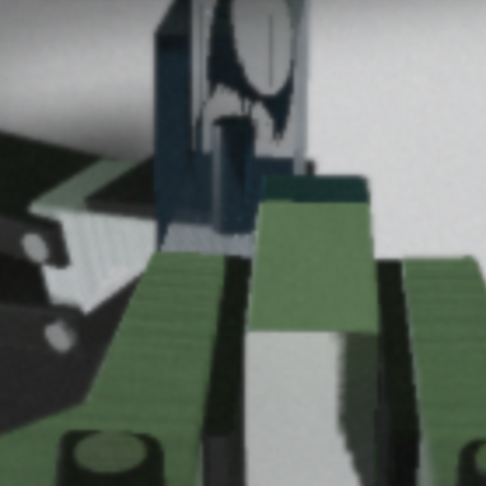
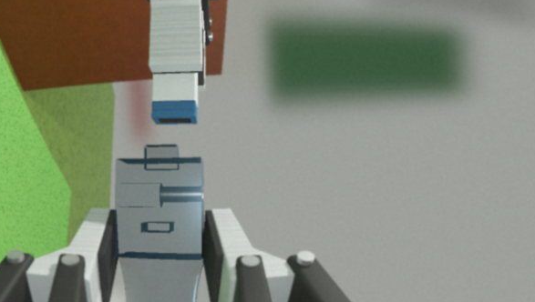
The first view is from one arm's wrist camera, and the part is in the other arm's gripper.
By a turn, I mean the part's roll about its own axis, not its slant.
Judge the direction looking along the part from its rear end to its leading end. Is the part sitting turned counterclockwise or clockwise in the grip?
Counterclockwise
